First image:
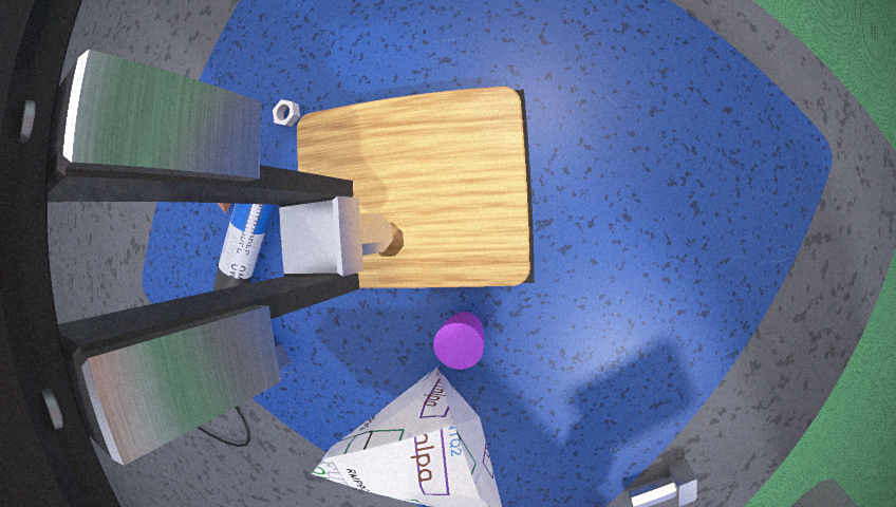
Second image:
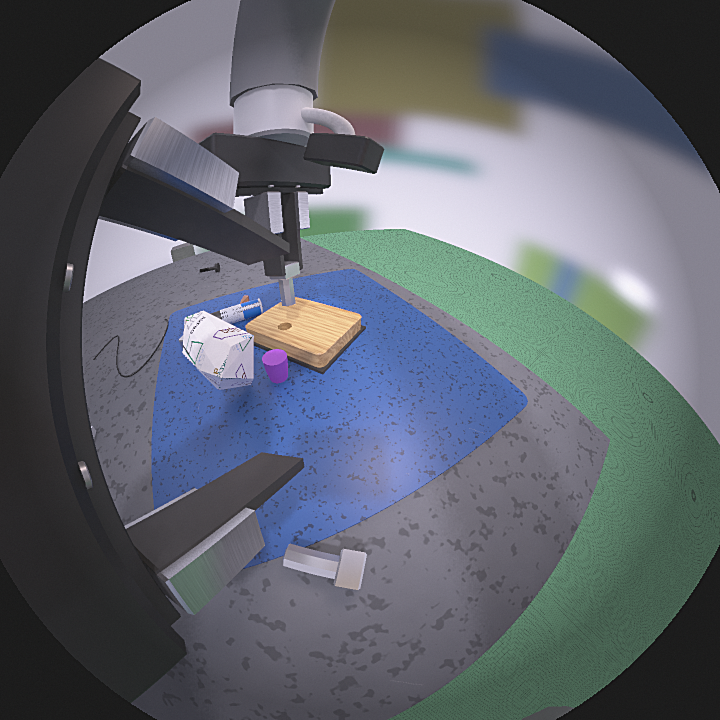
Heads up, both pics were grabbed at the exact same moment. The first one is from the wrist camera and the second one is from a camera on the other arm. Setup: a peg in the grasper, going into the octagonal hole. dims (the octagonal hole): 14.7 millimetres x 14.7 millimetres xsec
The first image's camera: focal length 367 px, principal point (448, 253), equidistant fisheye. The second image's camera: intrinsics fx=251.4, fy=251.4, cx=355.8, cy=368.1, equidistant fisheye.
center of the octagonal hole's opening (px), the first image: (387, 239)
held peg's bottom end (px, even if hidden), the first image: (376, 233)
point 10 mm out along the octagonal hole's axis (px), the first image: (379, 242)
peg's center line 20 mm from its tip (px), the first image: (347, 235)
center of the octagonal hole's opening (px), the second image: (284, 326)
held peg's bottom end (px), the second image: (288, 304)
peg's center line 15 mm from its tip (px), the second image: (286, 289)
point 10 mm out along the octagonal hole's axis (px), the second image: (283, 317)
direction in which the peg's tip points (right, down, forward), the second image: [0.02, 0.82, 0.57]
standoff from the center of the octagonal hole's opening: 24.5 mm
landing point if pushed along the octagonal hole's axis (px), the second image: (291, 325)
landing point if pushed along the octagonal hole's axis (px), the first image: (397, 227)

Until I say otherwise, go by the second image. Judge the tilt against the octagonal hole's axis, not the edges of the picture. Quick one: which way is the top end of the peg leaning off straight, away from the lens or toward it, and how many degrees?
Away from the lens, 7°

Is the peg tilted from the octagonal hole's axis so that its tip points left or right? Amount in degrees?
1° right

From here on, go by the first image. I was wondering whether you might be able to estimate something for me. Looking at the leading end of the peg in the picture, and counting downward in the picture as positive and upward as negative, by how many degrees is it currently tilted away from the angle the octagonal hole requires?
+6°

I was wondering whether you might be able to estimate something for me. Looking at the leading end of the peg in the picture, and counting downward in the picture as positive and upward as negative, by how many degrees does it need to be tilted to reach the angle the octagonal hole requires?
-6°

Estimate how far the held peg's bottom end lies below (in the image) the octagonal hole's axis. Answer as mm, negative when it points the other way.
-3.6

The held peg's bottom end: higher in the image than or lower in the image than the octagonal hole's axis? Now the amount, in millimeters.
3.6 mm higher
